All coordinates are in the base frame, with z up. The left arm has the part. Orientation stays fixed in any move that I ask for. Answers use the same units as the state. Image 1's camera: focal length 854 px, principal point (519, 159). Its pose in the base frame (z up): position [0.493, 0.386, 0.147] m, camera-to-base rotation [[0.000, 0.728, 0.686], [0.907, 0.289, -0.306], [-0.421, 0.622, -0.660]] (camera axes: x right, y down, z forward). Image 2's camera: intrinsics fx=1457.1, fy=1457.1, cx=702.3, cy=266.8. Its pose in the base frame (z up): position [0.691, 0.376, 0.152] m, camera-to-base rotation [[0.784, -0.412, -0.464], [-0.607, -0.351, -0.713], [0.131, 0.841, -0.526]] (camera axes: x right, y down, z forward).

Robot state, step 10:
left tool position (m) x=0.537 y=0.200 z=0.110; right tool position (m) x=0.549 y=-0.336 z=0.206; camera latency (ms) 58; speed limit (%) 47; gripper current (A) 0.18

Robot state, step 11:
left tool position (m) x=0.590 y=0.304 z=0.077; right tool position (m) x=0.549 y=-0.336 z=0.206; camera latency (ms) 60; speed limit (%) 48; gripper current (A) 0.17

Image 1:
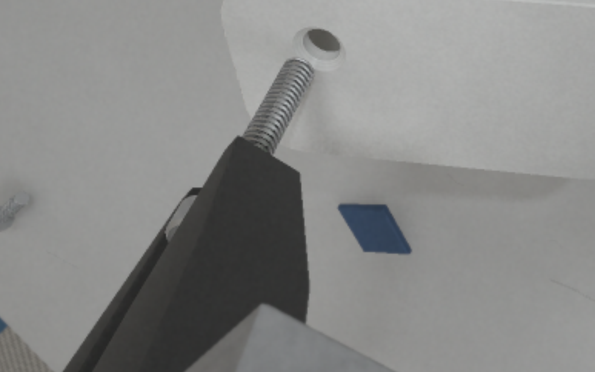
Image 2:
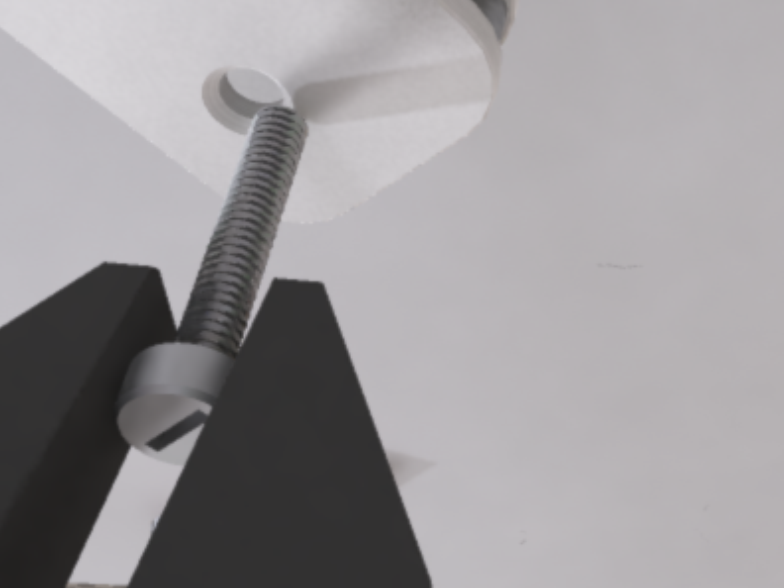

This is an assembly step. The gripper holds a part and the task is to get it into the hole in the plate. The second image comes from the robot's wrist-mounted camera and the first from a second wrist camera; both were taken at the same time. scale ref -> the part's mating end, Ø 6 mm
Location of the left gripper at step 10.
x=0.537 y=0.200 z=0.110
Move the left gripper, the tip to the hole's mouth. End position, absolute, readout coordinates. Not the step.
x=0.587 y=0.306 z=0.074
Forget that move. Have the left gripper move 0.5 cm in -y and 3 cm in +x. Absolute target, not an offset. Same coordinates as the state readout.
x=0.620 y=0.299 z=0.077
